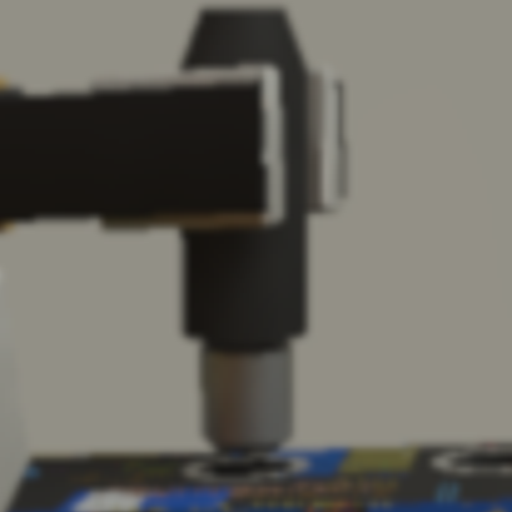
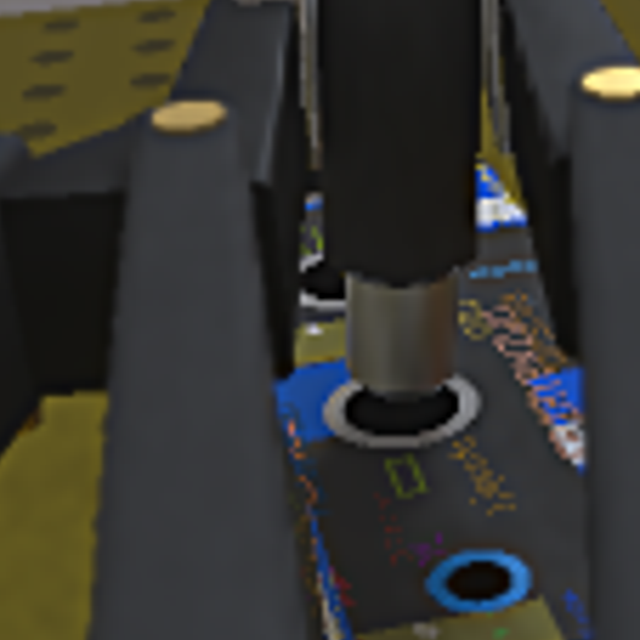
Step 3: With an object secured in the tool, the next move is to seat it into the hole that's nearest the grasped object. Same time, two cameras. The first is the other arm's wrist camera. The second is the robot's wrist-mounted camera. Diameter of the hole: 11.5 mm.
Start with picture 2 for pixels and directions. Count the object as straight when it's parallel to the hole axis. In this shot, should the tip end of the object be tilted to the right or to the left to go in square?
It should be tilted to the right.
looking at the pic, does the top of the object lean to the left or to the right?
right
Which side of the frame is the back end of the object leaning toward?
Right
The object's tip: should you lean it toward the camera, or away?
away
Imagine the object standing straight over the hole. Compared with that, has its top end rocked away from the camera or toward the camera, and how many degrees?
Away from the camera, 4 degrees.
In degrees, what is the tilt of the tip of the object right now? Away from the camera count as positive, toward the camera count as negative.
-4°
